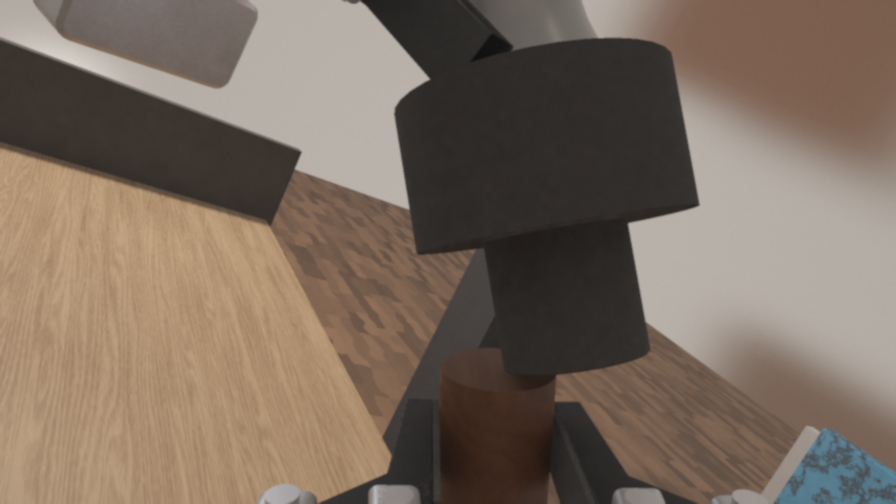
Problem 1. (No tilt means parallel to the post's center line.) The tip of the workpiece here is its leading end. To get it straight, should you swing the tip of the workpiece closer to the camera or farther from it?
farther
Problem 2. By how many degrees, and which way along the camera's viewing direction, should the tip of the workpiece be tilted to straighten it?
12° away from the camera
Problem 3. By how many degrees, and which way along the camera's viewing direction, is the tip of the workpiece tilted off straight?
12° toward the camera
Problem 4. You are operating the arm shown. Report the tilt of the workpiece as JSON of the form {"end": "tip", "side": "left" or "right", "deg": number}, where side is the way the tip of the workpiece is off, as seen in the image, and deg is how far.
{"end": "tip", "side": "right", "deg": 13}
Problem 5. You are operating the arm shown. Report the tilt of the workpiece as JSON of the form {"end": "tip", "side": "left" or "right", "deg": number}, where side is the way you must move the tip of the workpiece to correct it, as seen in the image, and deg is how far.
{"end": "tip", "side": "left", "deg": 13}
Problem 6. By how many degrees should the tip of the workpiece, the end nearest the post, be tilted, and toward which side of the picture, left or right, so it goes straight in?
13° to the left
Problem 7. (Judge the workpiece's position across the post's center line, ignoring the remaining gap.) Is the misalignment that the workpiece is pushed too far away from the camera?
No
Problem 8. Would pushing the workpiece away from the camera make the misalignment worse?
No
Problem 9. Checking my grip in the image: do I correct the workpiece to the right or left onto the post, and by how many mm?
Left, 13.7 mm
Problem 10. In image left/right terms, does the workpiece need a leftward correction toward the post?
Yes
